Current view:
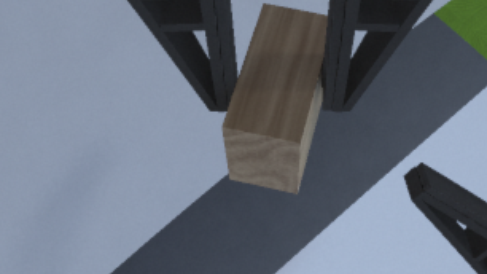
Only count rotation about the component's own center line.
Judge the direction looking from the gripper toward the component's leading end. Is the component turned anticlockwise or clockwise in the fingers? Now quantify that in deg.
14 degrees clockwise

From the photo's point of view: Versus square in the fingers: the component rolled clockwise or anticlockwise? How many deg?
14 degrees clockwise

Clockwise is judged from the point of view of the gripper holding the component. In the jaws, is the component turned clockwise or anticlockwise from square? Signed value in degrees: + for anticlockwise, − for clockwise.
-14
